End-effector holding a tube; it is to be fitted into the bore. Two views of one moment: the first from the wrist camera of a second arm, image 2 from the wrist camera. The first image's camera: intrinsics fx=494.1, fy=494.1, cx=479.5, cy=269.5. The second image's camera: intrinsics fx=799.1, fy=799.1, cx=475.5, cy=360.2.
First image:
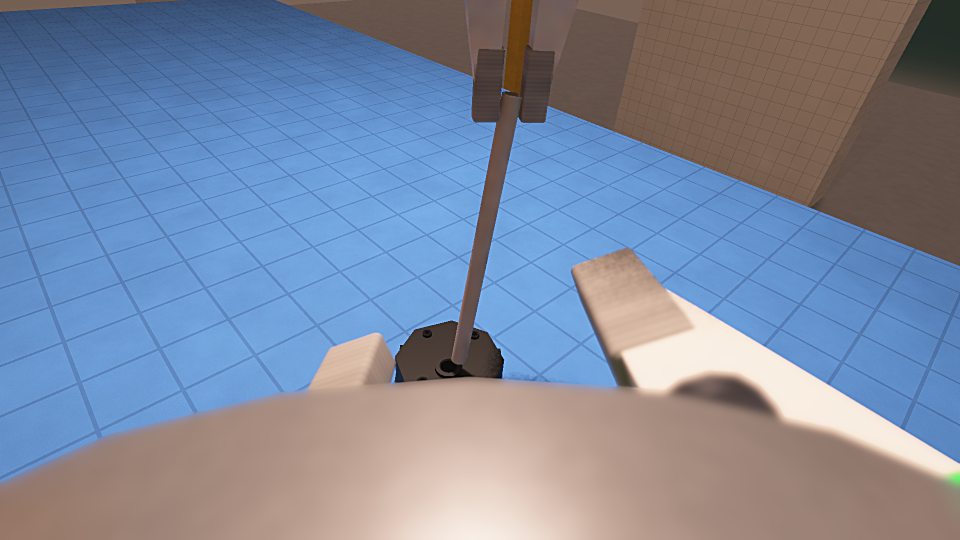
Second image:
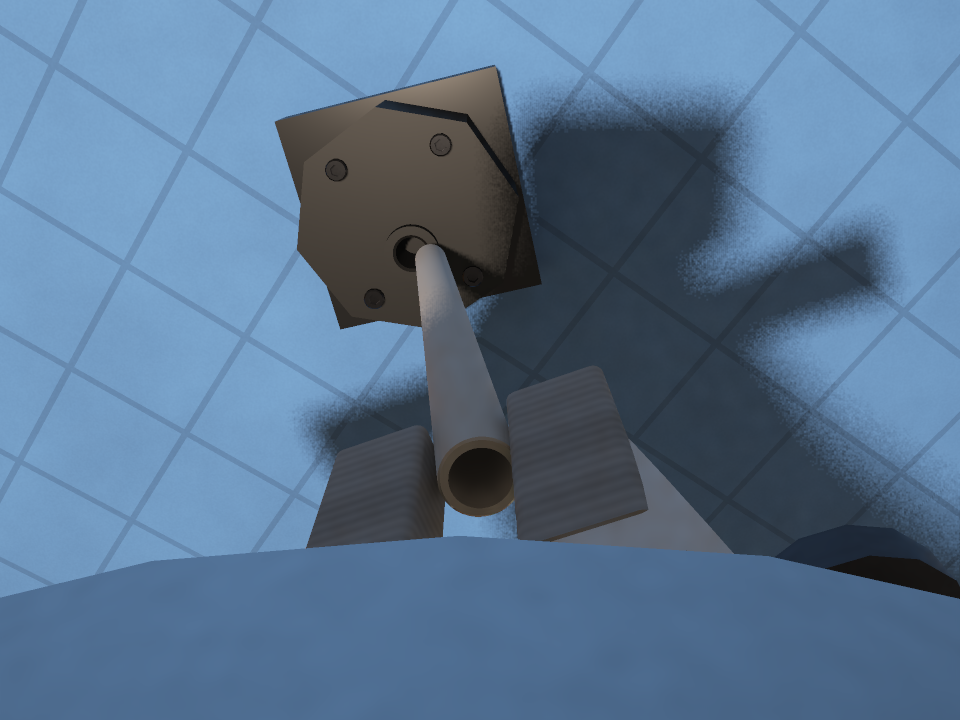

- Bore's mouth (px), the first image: x=448, y=365
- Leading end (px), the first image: x=458, y=359
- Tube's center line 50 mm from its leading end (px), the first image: x=474, y=280
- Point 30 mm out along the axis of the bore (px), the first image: x=450, y=324
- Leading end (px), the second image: x=430, y=259
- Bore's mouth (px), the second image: x=411, y=253
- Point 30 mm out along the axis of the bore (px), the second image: x=401, y=287
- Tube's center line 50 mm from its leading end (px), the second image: x=439, y=297
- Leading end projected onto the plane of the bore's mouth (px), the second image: x=431, y=253
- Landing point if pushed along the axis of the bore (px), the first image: x=458, y=367

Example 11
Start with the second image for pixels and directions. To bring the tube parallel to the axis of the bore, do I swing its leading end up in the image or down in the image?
Up

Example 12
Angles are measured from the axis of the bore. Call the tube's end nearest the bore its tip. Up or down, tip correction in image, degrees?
Up 6.5°

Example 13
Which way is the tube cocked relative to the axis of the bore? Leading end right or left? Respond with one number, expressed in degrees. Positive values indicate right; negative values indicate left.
-5.0

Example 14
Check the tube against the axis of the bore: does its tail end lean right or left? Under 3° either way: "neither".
Right

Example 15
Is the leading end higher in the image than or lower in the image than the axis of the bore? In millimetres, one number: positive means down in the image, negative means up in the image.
-0.1

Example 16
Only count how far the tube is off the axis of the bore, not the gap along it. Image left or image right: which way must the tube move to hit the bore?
Image left

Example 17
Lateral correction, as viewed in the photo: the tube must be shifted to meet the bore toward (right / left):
Left
